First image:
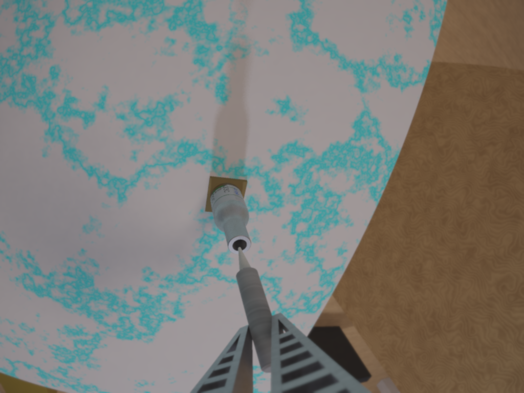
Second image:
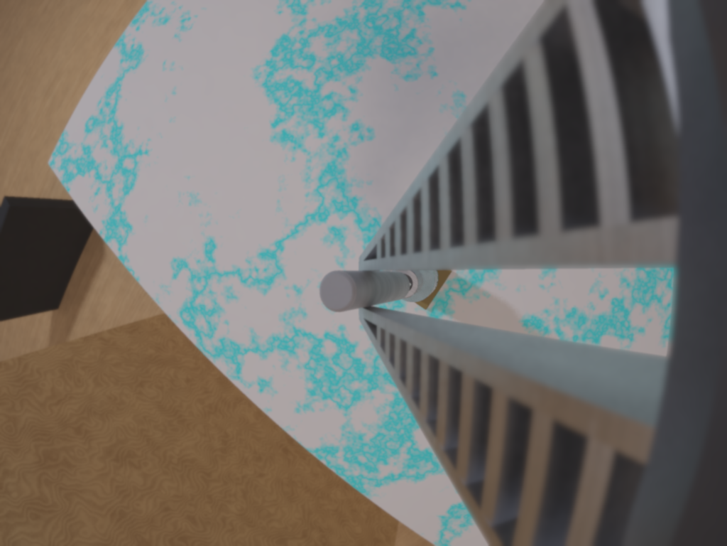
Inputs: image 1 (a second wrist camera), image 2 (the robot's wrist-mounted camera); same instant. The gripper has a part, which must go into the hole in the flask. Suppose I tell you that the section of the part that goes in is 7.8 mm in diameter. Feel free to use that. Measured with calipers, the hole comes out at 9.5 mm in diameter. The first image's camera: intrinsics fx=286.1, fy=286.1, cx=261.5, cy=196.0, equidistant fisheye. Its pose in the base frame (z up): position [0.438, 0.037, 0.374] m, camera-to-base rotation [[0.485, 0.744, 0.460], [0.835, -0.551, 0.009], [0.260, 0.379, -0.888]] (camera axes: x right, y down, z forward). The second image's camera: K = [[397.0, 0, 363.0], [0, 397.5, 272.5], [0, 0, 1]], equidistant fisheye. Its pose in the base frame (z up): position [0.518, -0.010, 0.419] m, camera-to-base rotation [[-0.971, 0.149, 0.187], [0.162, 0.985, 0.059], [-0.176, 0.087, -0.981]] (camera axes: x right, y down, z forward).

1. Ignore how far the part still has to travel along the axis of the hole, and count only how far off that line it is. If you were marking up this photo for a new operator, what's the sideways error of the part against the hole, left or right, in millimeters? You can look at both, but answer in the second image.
Right, 4.1 mm

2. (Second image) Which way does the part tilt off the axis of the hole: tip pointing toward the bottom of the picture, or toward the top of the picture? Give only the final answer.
Down

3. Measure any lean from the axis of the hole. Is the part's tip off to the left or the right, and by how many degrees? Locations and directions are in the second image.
The right, 8°

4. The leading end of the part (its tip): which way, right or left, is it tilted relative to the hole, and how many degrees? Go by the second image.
Right, 8°

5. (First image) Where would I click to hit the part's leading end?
[239, 248]

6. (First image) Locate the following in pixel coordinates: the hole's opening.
[239, 245]

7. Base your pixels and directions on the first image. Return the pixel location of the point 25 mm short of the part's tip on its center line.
[248, 280]

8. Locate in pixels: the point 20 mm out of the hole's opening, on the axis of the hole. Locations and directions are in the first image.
[245, 266]

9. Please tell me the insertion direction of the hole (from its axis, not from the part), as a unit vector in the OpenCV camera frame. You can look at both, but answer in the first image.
[-0.24, -0.47, 0.85]

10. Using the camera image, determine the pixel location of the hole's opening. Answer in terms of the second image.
[403, 283]

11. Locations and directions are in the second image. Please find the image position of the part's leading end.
[409, 284]

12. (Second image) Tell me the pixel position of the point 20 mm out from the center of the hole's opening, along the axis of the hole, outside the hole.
[396, 286]

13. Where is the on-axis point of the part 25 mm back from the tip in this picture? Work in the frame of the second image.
[392, 286]

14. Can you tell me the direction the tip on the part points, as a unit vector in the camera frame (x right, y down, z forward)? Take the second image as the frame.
[0.39, 0.00, 0.92]

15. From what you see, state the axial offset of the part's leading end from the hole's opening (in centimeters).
0.74

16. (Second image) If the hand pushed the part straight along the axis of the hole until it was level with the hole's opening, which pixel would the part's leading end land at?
[411, 283]

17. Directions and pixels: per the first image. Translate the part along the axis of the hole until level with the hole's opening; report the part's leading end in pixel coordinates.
[237, 240]

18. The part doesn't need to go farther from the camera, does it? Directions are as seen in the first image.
Yes, it does.

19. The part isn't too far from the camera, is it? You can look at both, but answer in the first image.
No, it isn't.
